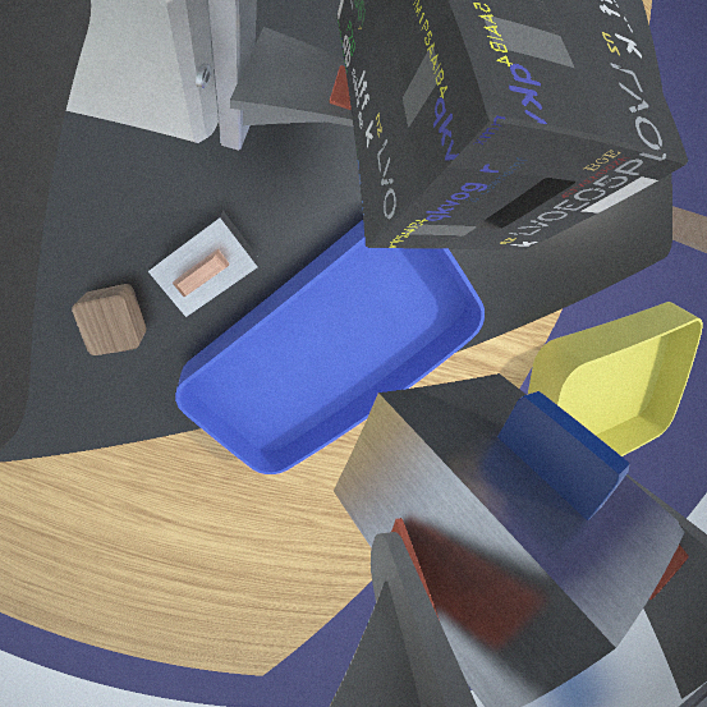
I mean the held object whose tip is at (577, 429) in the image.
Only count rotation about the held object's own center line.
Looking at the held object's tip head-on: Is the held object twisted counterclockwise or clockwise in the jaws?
counterclockwise
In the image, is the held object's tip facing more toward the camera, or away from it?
toward
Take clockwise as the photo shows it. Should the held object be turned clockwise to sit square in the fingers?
yes
